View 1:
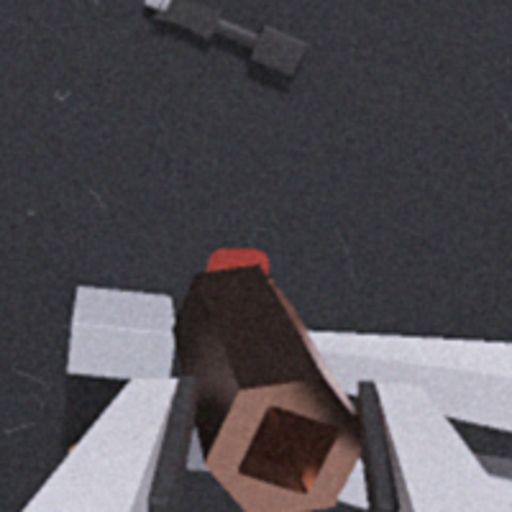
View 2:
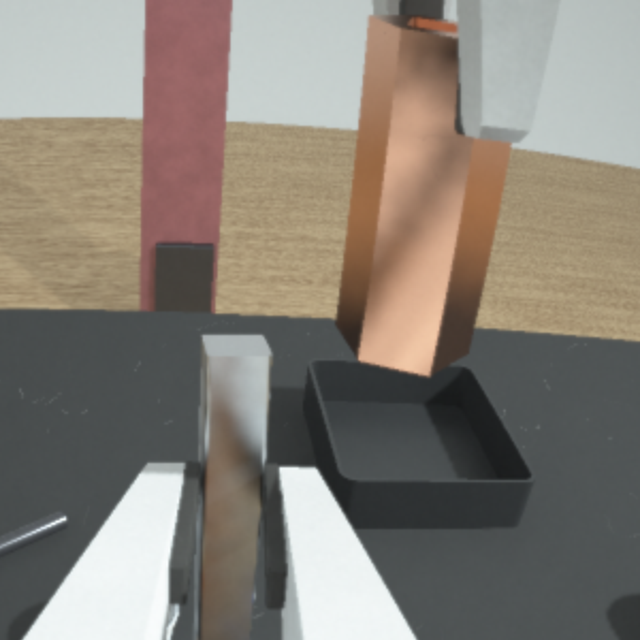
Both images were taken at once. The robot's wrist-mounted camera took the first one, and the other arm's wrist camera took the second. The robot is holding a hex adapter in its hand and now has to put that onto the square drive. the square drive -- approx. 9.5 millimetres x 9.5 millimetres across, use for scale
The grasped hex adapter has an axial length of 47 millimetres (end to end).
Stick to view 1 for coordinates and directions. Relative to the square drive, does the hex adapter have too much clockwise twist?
Yes.
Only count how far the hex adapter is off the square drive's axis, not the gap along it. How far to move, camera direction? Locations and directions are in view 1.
24.6 mm away from the camera.
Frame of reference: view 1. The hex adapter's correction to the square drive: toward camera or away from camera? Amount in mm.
Away from camera, 24.6 mm.
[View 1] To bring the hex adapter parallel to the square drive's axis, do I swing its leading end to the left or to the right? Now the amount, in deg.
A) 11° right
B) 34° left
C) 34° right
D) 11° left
A
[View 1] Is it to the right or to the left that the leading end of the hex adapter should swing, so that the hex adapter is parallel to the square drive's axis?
right
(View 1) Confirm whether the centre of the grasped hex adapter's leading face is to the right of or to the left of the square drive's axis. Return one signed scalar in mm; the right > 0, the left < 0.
0.1
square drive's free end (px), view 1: x=213, y=446
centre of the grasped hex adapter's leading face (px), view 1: x=233, y=319
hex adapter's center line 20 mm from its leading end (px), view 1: x=253, y=366
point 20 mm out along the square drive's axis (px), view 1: x=205, y=504
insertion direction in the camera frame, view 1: [0.07, -0.39, 0.92]
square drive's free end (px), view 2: x=236, y=344
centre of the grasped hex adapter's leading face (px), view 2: x=401, y=340
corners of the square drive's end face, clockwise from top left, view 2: x=201, y=334, x=262, y=334, x=272, y=355, x=207, y=355
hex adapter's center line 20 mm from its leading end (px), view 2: x=422, y=216
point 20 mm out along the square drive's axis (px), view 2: x=241, y=211
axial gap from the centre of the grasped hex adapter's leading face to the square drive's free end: 2.0 mm
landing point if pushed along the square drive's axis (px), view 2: x=399, y=353
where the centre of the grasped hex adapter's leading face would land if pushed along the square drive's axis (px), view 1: x=233, y=315
